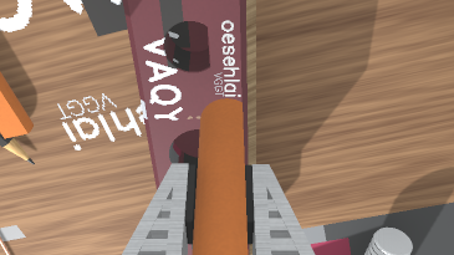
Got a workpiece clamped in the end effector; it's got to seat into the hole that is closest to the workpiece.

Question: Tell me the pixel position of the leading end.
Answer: [226, 121]

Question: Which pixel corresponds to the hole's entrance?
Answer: [191, 47]

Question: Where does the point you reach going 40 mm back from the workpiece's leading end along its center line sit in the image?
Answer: [226, 245]

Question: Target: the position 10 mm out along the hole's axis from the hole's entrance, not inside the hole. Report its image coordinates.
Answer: [189, 66]

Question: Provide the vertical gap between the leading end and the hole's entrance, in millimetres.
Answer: 24.8 mm

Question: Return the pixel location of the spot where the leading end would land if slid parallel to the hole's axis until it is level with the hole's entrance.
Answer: [227, 68]

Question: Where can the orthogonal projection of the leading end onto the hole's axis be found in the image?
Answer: [186, 99]

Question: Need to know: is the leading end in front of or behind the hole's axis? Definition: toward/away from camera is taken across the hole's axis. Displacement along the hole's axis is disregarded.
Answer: Behind

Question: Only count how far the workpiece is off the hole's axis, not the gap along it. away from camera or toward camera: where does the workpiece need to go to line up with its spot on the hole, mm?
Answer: toward camera, 5.3 mm
